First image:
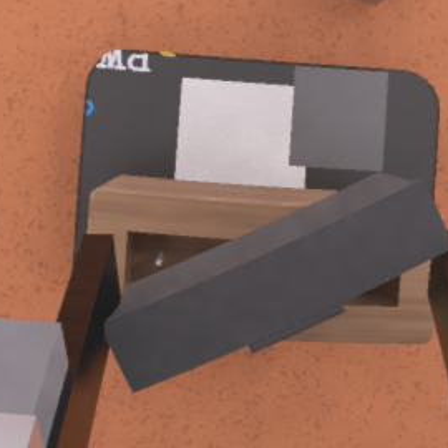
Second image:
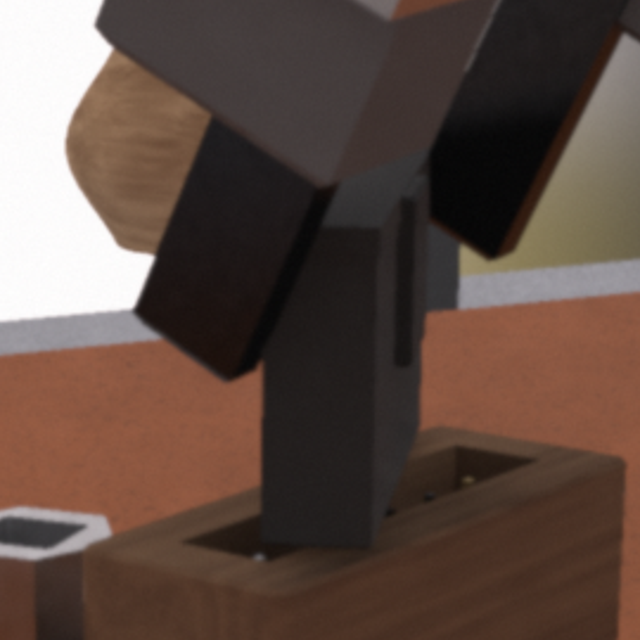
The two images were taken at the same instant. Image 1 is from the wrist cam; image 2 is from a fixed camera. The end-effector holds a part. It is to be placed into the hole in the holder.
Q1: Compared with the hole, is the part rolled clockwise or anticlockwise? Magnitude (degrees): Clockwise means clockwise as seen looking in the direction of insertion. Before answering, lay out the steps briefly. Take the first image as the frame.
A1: Across its leading end, its midline runs from (139, 311) to (390, 198)
Matched to the hole, that would run from (127, 246) to (402, 262)
So it's rolled about 28° anticlockwise
=> Anticlockwise, 28°
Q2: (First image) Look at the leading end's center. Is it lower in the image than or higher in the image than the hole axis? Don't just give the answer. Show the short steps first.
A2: Leading end at (266, 257), hole at (264, 271)
Gap along the axis ≈ 1.0 mm
Pushed straight in, it lands at (265, 255)
Its miss has a component of 15.9 px toward the top of the picture
Scale that way ≈ 6.86 px/mm
Offset = 15.9 / 6.86 = 2.3 mm
=> Higher
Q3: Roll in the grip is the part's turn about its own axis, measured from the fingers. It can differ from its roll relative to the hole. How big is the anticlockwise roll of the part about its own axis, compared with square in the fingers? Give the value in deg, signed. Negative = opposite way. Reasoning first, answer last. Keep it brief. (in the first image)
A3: Across its leading end, its midline runs from (139, 311) to (390, 198)
Square in the fingers, that would run from (126, 257) to (402, 251)
So it's rolled about 24° anticlockwise
=> 24
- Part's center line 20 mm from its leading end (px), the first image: (275, 282)
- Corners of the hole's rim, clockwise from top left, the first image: (127, 230), (402, 247), (398, 306), (123, 291)
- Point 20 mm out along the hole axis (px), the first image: (273, 299)
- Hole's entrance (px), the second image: (369, 499)
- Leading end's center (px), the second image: (346, 482)
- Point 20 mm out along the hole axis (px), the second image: (373, 258)
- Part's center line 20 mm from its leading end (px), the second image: (350, 243)
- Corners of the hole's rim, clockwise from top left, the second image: (177, 542), (455, 444), (541, 459), (268, 562)
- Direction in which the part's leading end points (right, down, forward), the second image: [0.02, 0.95, 0.30]
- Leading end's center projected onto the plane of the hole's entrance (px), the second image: (346, 494)
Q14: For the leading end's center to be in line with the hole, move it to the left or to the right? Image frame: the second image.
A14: Right
